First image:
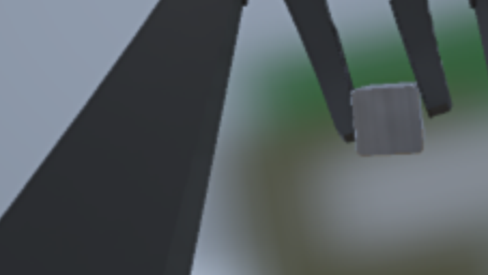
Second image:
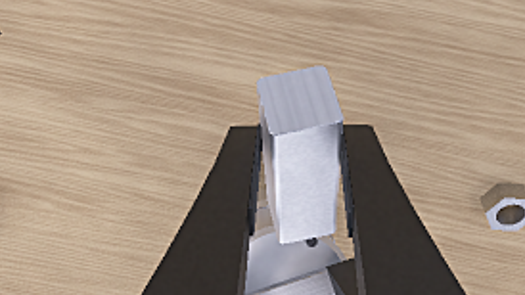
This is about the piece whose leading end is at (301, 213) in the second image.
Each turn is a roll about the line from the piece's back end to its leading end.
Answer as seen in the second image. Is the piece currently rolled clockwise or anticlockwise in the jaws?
Anticlockwise

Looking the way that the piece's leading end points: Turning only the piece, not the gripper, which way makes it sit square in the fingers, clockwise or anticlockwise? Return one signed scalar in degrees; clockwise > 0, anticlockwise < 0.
+13

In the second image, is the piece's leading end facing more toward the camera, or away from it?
Away
